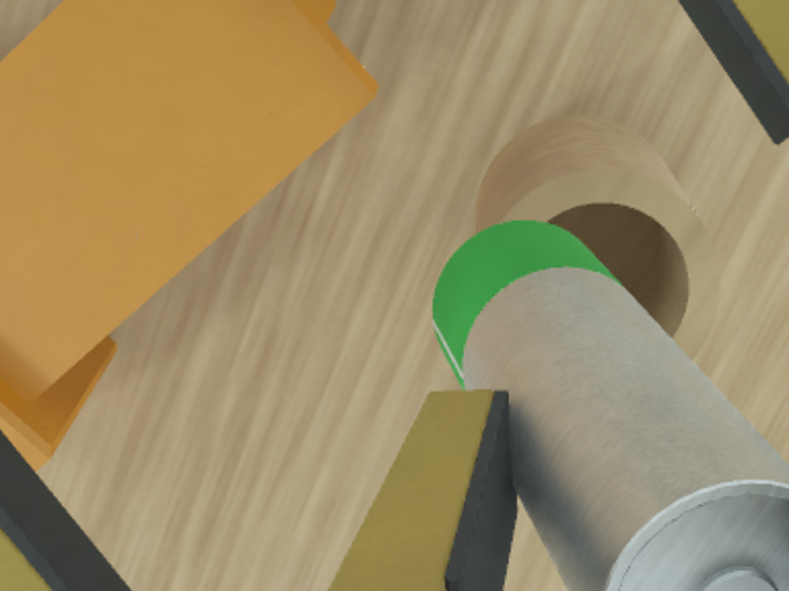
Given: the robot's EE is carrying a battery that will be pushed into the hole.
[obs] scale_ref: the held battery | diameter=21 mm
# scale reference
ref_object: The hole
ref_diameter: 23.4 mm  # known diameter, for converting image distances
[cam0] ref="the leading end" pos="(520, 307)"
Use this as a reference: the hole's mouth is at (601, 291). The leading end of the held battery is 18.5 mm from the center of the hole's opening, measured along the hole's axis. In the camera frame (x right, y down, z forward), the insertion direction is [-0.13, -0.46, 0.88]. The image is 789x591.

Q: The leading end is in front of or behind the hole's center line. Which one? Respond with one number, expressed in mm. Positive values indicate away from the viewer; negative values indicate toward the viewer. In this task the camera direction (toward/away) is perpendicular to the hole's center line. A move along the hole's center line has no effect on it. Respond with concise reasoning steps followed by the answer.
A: Leading end at (520, 307), hole at (601, 291)
Gap along the axis ≈ 18.5 mm
Pushed straight in, it lands at (513, 263)
Its miss has a component of 47.6 px toward the viewer
Scale that way ≈ 7.49 px/mm
Offset = 47.6 / 7.49 = 6.4 mm
So: -6.4

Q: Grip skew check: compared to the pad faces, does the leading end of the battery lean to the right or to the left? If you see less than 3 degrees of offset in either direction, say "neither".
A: left

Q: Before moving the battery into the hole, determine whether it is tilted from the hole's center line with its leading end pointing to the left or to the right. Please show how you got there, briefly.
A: Leading end at (520, 307)
50 mm back along its center line: (650, 492)
If it were straight, that would be at (546, 485)
The difference has a component of 99.4 px to the right
At about 11.48 px/mm, that's 99.4 / 11.48 = 8.7 mm
Its rear end leans asin(8.7 / 50) = 10° that way, so its leading end points to the left
So: left

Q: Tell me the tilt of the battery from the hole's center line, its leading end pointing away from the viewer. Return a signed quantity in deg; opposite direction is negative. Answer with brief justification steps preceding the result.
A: Leading end at (520, 307)
50 mm back along its center line: (650, 492)
If it were straight, that would be at (546, 485)
The difference has a component of 34.7 px away from the viewer
At about 10.35 px/mm, that's 34.7 / 10.35 = 3.4 mm
Its rear end leans asin(3.4 / 50) = 4° that way, so its leading end points toward the viewer
So: -4

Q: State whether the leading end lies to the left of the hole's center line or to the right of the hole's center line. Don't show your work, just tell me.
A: left
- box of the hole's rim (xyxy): [512, 202, 689, 374]
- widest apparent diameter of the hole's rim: 177 px
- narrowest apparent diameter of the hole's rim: 170 px
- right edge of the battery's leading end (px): (603, 281)
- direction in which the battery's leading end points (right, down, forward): [-0.31, -0.47, 0.83]
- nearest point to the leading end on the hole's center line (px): (616, 337)
